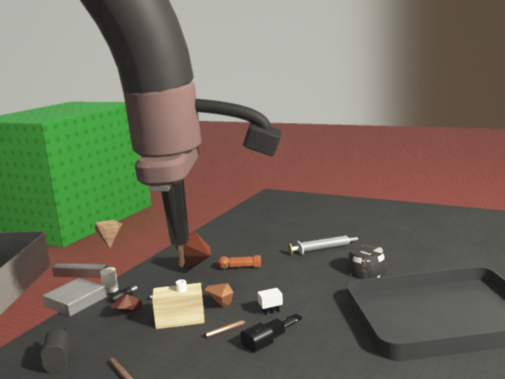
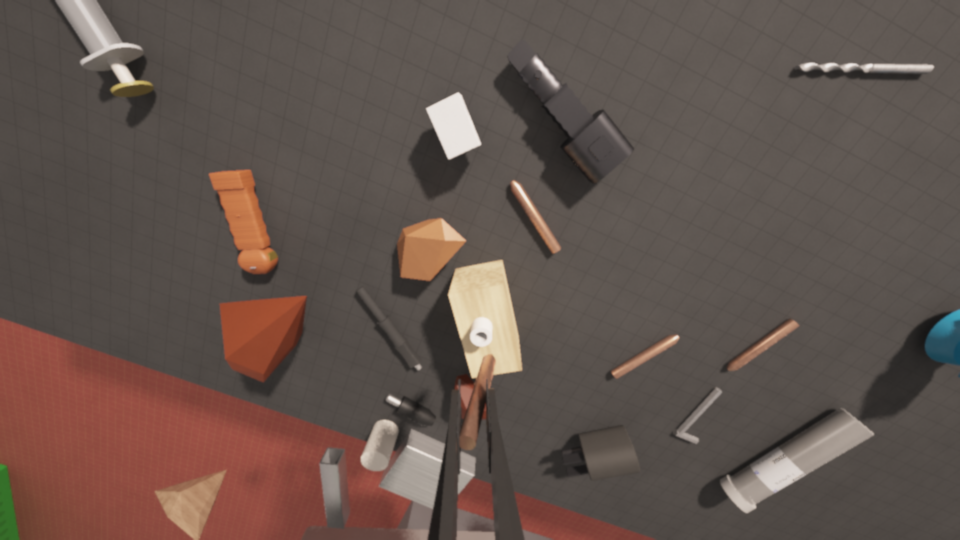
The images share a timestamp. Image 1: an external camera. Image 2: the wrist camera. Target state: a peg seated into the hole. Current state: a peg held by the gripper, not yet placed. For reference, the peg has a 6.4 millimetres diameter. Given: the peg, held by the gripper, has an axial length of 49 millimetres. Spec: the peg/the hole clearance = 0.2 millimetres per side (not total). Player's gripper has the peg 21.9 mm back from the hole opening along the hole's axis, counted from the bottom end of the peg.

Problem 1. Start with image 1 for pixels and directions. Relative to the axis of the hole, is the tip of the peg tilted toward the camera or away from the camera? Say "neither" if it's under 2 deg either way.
toward
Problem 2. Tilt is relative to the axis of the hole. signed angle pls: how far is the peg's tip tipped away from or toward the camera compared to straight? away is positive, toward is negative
-8°
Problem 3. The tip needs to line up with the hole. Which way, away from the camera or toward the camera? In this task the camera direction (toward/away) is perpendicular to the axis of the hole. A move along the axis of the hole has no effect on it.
away
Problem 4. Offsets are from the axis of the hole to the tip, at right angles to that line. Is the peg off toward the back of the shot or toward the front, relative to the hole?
Toward the front
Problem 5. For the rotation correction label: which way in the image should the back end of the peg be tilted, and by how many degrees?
Left, 3°
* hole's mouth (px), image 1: (180, 281)
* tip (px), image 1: (181, 266)
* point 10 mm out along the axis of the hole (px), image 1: (180, 274)
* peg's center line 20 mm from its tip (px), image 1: (180, 249)
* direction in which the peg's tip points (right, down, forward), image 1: [0.04, 0.99, 0.13]
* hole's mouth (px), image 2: (481, 337)
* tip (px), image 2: (490, 355)
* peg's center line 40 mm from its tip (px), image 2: (472, 421)
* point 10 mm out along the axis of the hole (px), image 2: (480, 348)
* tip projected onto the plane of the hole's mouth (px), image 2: (491, 330)
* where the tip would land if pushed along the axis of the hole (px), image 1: (183, 283)
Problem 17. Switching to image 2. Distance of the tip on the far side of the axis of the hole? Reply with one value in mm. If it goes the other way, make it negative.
-5
